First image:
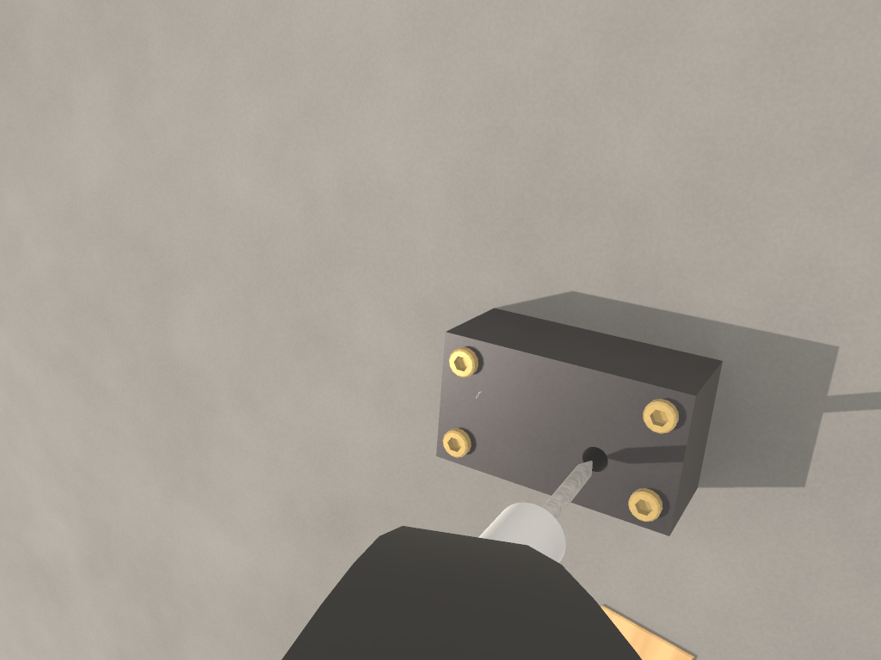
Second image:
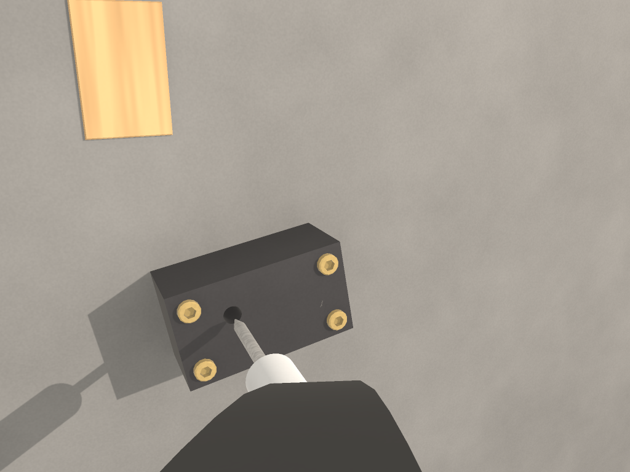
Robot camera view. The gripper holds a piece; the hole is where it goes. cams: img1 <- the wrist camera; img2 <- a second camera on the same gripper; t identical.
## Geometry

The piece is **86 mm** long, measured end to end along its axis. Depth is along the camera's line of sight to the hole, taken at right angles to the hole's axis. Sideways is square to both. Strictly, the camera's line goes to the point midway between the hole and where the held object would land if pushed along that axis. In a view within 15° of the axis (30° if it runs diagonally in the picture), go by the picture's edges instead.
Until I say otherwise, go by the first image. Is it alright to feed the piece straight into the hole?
Yes. It's lined up and straight, so slide it straight in.
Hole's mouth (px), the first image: [595, 459]
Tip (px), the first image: [591, 461]
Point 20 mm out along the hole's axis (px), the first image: [557, 501]
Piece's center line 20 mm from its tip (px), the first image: [556, 504]
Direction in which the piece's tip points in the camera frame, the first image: [0.48, -0.24, 0.85]
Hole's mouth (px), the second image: [232, 315]
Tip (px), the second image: [235, 319]
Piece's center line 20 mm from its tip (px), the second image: [255, 352]
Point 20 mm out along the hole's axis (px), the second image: [255, 345]
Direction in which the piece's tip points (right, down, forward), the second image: [-0.38, -0.29, 0.88]
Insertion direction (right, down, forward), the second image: [-0.42, -0.27, 0.87]
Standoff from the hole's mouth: 2.4 mm
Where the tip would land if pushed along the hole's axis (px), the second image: [232, 316]
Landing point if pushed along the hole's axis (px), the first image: [595, 457]
